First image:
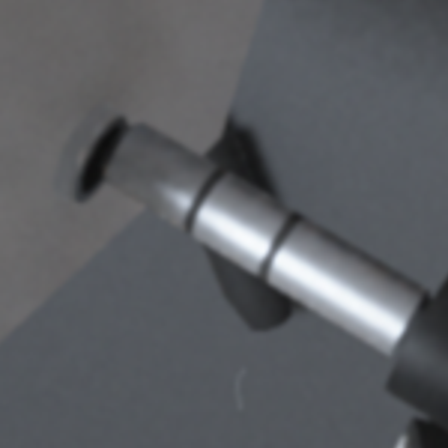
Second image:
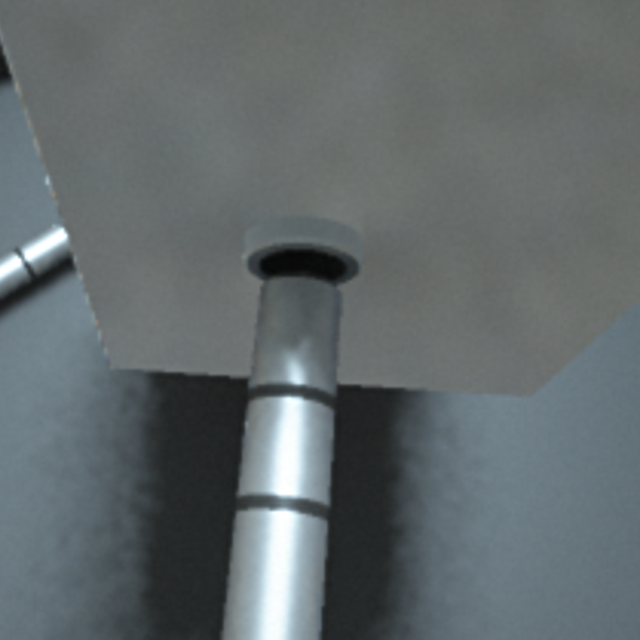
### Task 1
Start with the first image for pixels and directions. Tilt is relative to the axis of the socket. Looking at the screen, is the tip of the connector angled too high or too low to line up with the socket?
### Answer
Too high

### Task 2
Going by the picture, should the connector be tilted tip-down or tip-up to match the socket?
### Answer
tip-down

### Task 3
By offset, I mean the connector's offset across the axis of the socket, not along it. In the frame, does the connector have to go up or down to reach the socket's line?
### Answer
It has to go down in the frame.

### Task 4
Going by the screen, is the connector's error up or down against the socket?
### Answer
The error is up on the screen.

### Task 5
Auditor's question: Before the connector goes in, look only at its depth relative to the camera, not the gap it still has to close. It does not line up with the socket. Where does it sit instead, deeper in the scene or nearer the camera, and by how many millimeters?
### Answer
Deeper in the scene, 1.8 mm

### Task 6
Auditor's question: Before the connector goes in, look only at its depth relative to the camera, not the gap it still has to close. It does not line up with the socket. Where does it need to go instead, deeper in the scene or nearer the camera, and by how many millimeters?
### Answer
Nearer the camera, 1.8 mm
